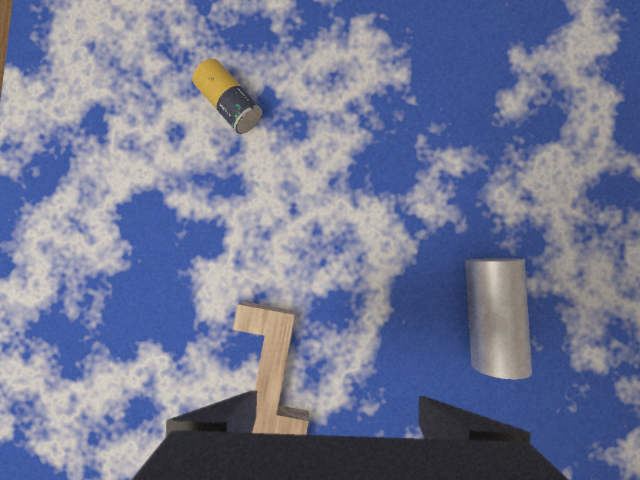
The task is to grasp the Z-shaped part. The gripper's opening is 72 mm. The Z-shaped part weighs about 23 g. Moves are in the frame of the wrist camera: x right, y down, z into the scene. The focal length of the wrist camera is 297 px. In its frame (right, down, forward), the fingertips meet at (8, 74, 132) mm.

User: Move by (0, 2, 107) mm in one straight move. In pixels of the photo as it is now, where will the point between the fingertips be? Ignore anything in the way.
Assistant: (329, 335)

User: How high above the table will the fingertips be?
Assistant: -2 mm

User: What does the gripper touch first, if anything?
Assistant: The Z-shaped part
